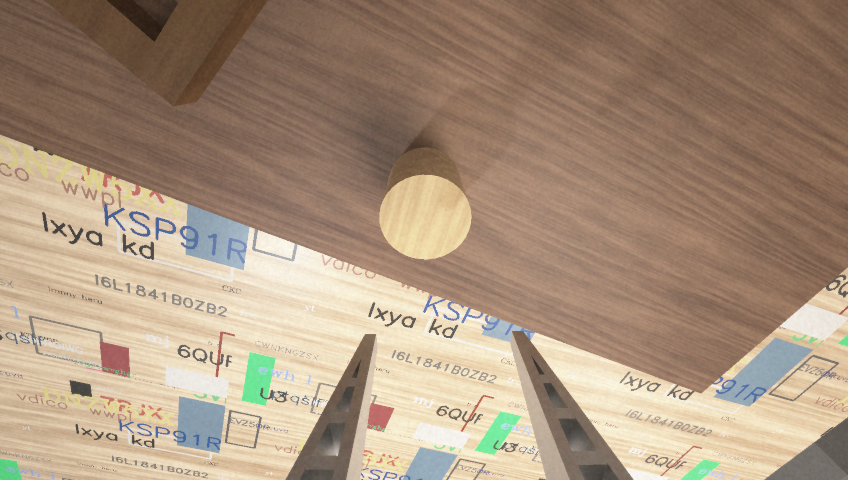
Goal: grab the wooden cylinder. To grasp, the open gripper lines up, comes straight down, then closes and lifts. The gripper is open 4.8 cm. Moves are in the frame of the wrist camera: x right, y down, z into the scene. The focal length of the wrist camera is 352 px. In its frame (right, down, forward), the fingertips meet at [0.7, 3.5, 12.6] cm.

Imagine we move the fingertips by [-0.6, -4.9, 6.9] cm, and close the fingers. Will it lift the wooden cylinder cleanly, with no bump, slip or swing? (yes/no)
yes
